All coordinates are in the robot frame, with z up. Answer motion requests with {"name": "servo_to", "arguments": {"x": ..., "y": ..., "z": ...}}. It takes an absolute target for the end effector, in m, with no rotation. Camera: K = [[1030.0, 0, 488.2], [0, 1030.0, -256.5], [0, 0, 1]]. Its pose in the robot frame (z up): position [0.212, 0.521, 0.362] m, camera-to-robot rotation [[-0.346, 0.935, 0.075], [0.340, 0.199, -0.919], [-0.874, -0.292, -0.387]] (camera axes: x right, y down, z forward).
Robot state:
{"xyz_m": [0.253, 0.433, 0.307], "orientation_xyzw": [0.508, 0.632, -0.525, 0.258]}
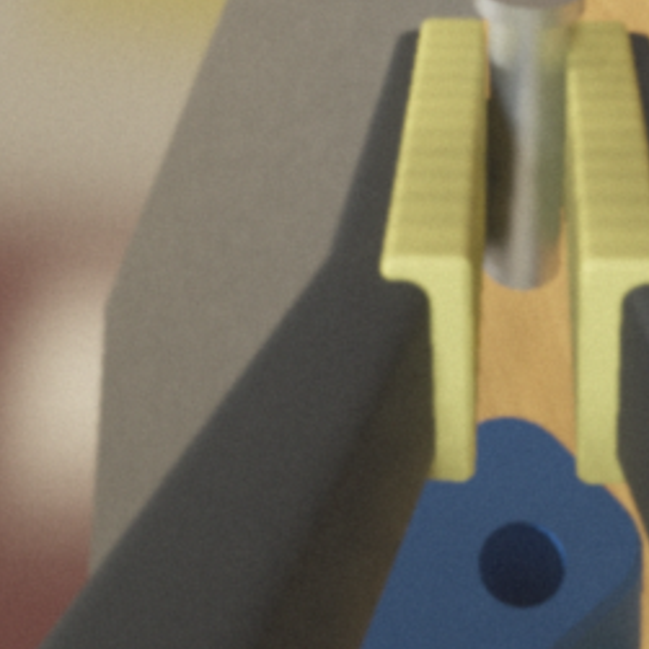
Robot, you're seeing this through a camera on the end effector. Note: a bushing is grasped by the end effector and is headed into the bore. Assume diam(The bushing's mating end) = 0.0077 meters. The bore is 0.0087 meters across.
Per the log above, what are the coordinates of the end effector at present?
[0.253, 0.433, 0.307]
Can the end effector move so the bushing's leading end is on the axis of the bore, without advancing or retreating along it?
{"name": "servo_to", "arguments": {"x": 0.254, "y": 0.440, "z": 0.310}}
